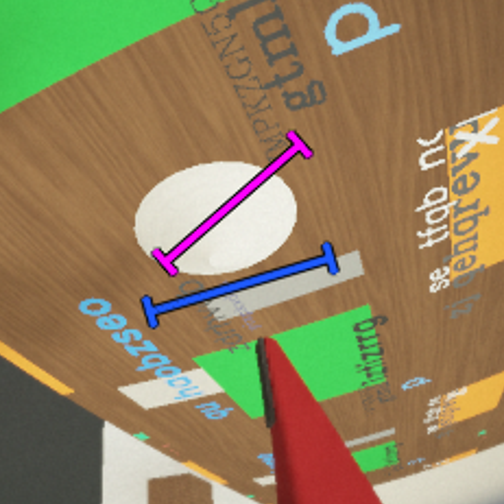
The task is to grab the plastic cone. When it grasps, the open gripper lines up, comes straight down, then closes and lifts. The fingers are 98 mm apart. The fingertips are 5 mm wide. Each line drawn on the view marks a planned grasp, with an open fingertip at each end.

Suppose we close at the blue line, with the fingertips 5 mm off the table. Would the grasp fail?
Yes
